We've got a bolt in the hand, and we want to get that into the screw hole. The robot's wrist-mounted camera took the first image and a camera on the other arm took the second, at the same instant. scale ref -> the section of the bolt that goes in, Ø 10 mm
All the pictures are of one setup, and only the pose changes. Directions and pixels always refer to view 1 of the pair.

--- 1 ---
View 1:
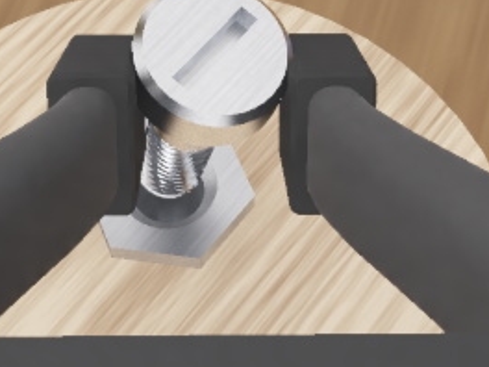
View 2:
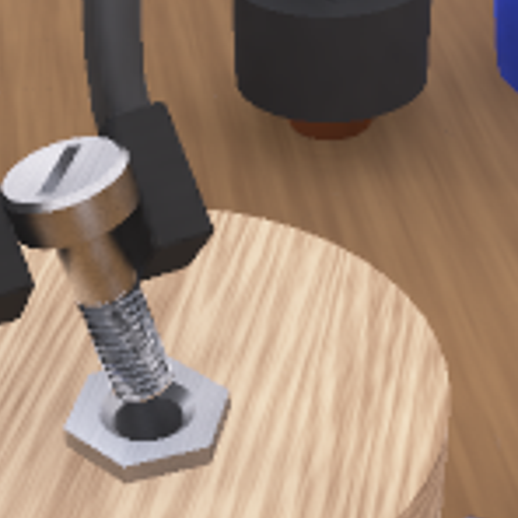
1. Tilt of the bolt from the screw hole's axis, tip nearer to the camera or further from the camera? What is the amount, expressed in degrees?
further, 9°

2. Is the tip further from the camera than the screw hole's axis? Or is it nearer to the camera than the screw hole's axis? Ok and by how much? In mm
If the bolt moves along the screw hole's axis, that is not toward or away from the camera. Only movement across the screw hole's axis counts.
nearer, 0.2 mm

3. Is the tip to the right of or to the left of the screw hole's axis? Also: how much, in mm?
right, 0.2 mm

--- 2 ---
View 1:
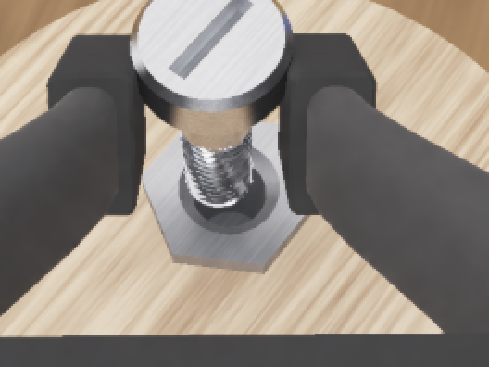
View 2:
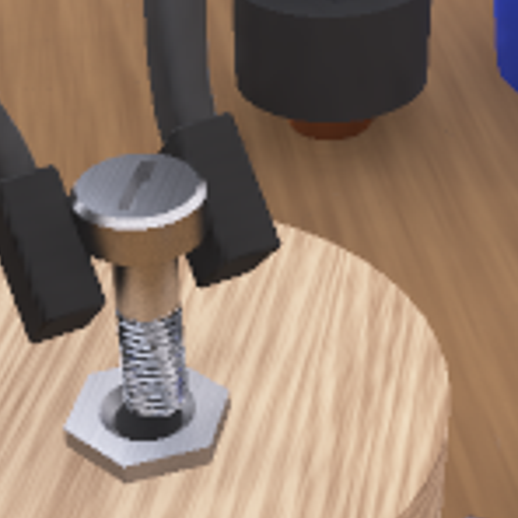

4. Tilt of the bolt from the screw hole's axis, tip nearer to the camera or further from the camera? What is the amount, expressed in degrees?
0°

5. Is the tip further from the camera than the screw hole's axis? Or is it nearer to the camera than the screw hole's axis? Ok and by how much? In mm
further, 0.5 mm

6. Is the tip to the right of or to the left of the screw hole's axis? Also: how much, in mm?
left, 1.5 mm

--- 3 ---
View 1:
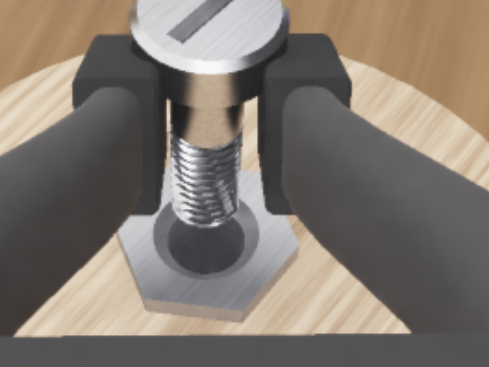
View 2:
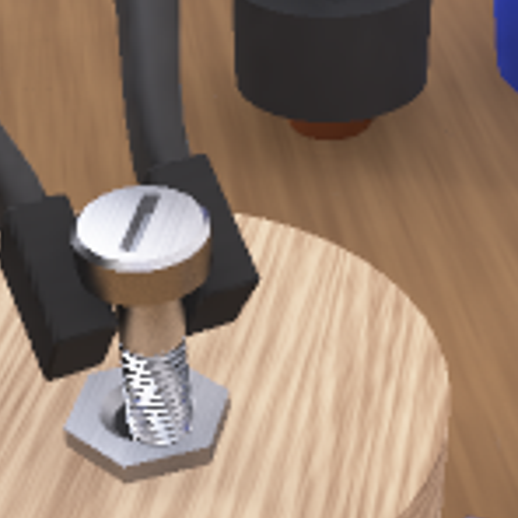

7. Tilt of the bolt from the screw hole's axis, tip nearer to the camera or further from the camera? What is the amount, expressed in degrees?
nearer, 3°

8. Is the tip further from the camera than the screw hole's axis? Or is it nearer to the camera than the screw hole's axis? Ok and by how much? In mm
further, 5.0 mm

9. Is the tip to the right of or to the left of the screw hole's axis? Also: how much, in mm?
left, 0.1 mm
